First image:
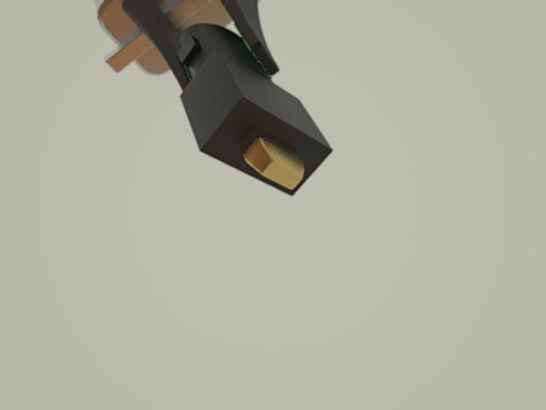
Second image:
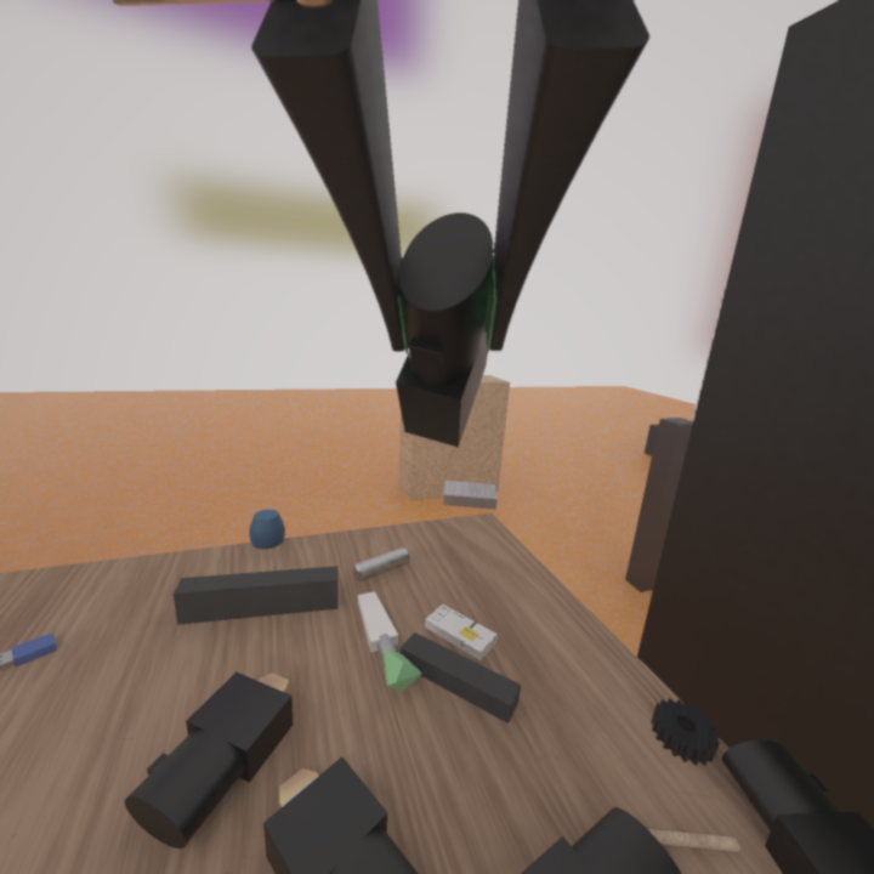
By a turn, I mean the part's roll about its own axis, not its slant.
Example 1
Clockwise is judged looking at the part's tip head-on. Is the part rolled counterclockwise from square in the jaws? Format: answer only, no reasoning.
Yes
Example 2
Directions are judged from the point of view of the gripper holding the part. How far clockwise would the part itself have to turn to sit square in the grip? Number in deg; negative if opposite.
-18
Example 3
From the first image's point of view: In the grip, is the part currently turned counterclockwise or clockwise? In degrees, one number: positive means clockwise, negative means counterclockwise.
-18
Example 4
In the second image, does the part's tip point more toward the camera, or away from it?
Away
